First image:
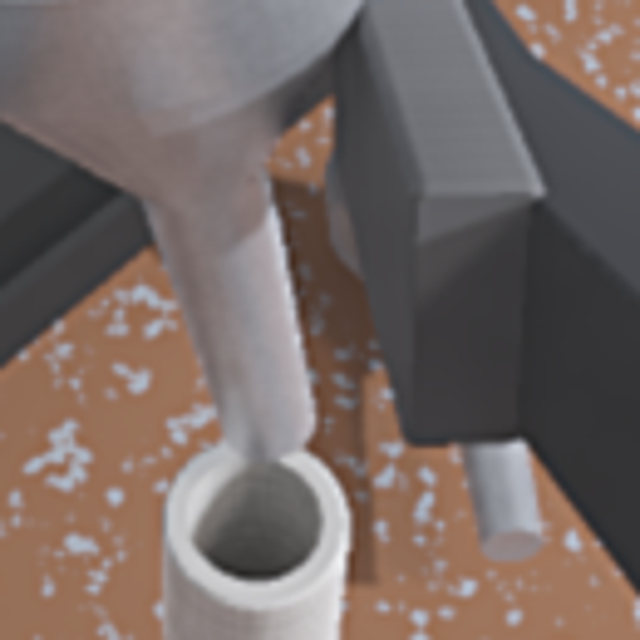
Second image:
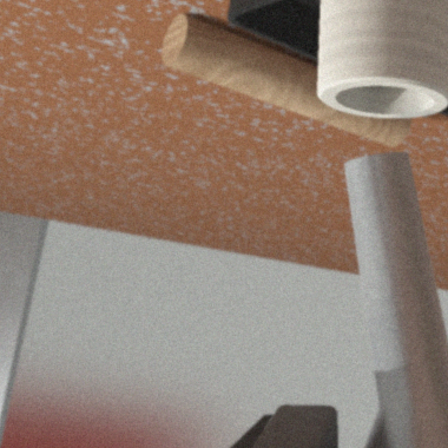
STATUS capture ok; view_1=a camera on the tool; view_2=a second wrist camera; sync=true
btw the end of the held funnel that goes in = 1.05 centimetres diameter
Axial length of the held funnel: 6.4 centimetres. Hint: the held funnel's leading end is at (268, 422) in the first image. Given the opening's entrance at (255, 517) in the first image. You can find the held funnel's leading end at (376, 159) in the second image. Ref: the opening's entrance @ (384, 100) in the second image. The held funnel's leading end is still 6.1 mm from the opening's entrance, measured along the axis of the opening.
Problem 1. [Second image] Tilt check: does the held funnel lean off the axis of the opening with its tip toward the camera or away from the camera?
Toward
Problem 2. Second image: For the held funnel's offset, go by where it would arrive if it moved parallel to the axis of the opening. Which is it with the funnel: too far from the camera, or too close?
Too far from the camera, 6 mm.
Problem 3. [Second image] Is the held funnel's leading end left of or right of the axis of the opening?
Left
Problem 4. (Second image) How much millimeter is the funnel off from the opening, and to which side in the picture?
1 mm to the left
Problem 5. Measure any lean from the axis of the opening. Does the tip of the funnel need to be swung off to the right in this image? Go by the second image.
Yes.
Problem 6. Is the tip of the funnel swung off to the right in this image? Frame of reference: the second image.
No.
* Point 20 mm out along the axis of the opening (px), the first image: (261, 385)
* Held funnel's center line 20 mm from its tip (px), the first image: (226, 267)
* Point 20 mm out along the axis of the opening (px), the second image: (379, 259)
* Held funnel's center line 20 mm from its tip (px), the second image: (403, 311)
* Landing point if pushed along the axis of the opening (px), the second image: (377, 112)
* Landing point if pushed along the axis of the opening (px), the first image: (266, 461)
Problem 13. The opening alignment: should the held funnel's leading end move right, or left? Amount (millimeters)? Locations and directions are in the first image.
1 mm left
